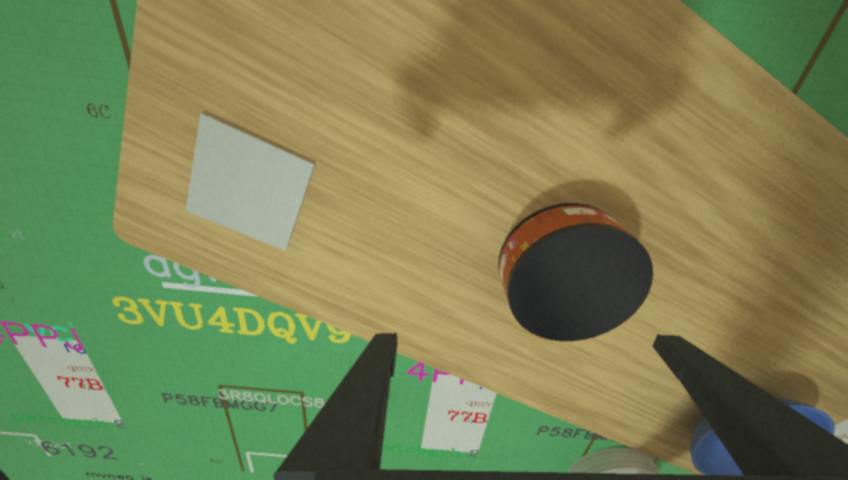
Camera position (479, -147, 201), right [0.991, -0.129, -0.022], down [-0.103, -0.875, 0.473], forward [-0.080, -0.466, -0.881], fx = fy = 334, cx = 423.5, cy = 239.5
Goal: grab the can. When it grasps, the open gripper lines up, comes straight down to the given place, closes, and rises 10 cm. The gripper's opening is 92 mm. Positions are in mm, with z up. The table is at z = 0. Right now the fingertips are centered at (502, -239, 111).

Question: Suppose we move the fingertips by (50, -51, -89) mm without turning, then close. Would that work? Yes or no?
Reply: Yes

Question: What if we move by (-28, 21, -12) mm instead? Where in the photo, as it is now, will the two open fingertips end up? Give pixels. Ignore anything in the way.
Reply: (317, 279) and (567, 280)

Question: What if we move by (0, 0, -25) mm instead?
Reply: (402, 295) and (619, 296)

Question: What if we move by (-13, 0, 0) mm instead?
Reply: (363, 340) and (617, 342)

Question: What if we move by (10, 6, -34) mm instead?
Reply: (423, 269) and (633, 270)

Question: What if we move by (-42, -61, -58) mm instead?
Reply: (355, 347) and (506, 349)

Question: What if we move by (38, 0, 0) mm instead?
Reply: (504, 329) and (769, 331)
